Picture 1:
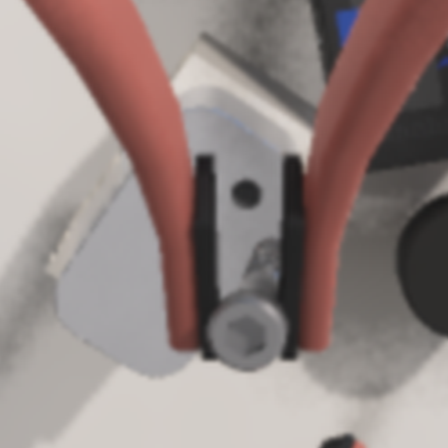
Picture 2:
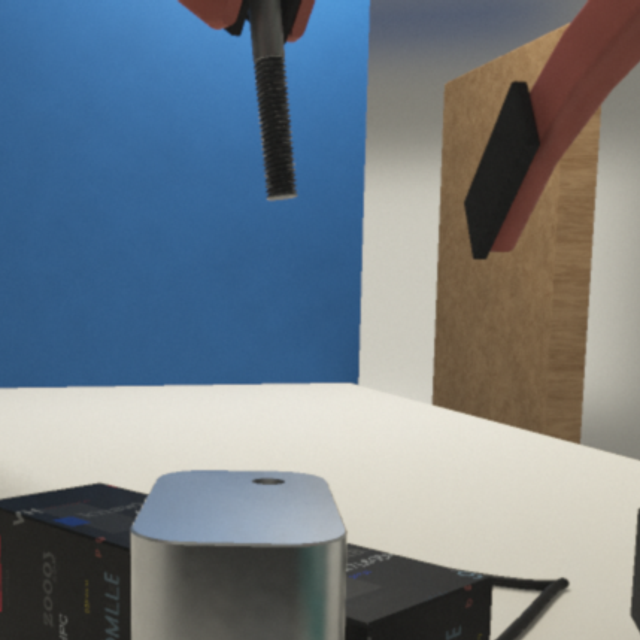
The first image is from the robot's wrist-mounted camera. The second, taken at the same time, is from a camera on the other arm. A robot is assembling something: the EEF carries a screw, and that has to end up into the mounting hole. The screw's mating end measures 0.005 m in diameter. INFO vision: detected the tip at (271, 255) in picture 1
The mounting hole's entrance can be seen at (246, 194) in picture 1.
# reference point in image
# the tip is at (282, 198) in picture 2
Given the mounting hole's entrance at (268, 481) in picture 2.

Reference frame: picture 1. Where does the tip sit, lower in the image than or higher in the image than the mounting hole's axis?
higher
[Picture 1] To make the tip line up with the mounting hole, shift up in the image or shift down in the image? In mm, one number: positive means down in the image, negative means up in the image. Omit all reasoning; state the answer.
2.1
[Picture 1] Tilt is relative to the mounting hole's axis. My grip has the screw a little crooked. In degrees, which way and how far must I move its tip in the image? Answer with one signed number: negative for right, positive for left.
5°
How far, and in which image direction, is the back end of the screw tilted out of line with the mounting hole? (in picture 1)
5° to the left
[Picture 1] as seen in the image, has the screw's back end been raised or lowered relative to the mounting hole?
it's been raised.
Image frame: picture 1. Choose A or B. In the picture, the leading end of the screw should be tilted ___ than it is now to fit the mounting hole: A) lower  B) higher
B
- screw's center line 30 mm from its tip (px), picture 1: (253, 313)
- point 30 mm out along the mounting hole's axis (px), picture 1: (245, 242)
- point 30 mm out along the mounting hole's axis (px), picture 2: (271, 287)
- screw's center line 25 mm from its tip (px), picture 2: (266, 28)
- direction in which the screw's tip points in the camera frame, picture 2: [0.11, 0.99, 0.12]
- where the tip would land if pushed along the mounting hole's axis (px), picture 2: (277, 477)
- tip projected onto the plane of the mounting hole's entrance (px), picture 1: (266, 182)
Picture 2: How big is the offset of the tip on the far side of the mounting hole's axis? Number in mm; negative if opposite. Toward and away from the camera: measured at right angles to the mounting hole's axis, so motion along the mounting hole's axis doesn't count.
3.7
